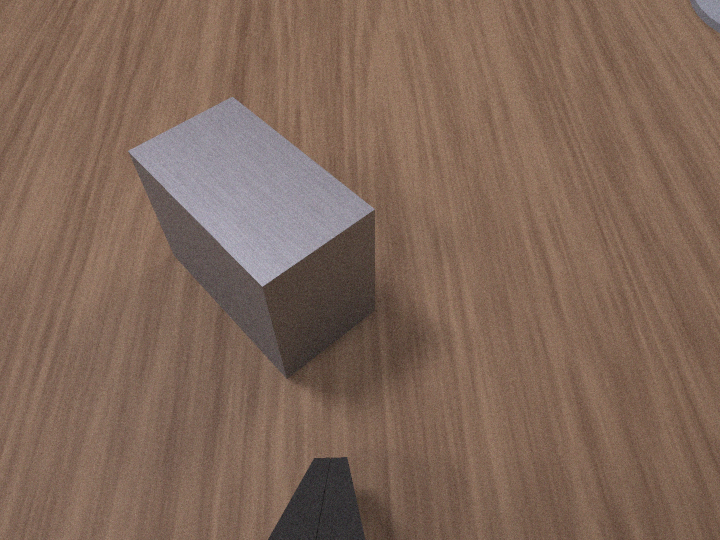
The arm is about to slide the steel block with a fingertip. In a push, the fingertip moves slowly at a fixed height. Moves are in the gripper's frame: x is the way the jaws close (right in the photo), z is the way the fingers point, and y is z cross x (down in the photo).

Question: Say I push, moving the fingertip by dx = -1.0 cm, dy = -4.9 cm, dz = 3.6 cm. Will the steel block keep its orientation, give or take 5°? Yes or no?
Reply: No
